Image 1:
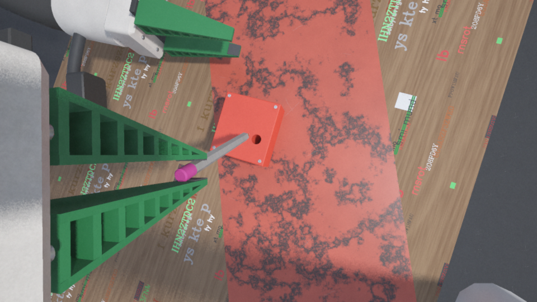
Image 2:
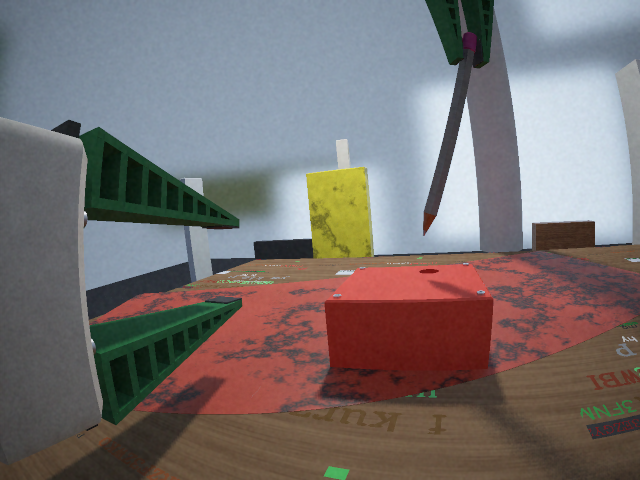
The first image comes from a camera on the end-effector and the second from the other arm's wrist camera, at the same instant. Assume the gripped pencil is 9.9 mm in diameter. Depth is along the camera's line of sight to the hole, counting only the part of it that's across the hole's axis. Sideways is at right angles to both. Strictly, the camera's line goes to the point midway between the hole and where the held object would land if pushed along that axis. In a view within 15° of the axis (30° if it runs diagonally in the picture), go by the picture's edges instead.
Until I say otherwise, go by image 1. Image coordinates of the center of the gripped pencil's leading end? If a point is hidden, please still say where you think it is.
x=249, y=133

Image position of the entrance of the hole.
x=256, y=139

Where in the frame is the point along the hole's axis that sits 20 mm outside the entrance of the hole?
x=252, y=137

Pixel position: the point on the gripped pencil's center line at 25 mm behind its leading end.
x=241, y=138

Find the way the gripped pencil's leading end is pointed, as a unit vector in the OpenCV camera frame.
[0.25, -0.27, 0.93]

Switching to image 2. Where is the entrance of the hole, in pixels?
x=428, y=271

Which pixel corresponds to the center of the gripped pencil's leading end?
x=423, y=235

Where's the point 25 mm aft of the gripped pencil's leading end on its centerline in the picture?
x=434, y=197

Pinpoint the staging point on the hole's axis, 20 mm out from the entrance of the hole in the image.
x=427, y=240

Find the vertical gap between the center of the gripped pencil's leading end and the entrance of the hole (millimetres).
23.8 mm

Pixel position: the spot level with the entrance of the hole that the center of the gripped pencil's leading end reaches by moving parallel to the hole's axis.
x=424, y=272

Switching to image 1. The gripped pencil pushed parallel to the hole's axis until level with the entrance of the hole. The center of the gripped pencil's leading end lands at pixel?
x=254, y=136

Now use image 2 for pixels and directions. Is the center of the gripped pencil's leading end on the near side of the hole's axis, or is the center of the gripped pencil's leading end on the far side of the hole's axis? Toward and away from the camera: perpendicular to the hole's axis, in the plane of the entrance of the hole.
near side

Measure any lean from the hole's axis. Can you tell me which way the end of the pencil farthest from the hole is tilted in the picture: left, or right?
Right

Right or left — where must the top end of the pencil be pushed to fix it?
It must be pushed to the left.

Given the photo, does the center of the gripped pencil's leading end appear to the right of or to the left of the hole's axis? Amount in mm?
left, 2.7 mm

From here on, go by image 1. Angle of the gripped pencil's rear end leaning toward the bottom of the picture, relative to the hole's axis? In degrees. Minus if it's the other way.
19

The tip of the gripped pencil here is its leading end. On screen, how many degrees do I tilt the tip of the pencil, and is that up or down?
19°, down
